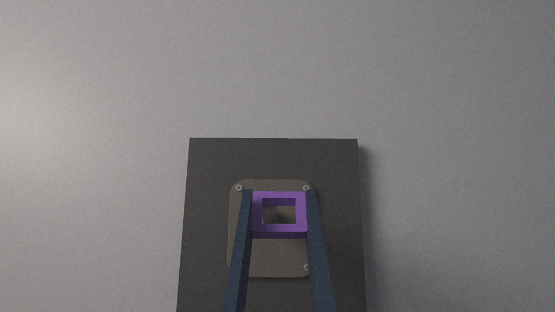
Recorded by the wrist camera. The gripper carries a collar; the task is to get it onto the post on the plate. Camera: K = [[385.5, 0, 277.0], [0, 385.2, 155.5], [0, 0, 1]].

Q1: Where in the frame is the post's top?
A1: (269, 207)
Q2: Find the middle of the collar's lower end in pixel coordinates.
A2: (278, 218)
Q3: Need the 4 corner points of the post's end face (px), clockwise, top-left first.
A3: (261, 199), (276, 199), (276, 214), (261, 214)
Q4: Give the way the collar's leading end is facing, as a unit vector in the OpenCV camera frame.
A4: [-0.01, 0.77, 0.63]
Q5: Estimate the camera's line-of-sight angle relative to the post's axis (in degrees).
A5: 9
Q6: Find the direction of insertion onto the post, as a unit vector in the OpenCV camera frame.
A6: [0.00, 0.28, 0.96]
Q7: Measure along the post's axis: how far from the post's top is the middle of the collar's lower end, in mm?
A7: Can't tell exactly when looking along the axis: roughly 1 to 20 mm. A side view would settle it.
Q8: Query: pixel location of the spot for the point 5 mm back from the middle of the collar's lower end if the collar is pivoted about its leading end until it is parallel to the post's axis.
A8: (278, 216)
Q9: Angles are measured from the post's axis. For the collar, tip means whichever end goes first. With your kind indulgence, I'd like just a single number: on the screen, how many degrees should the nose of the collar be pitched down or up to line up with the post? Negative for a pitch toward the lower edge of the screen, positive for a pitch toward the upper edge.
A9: +34°
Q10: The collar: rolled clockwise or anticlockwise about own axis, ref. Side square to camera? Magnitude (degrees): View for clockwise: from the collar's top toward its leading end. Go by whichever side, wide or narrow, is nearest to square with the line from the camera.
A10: 1° anticlockwise
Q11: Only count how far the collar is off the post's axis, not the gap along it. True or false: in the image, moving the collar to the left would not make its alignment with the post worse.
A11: True
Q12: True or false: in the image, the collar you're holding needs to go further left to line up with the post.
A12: True
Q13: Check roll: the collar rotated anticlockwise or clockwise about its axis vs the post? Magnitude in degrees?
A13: 0°
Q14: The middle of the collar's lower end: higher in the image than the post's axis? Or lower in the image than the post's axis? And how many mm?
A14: 6.0 mm lower
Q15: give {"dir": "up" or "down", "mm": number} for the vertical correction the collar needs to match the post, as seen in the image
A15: {"dir": "up", "mm": 6.0}
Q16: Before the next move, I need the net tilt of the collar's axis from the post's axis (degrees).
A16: 34
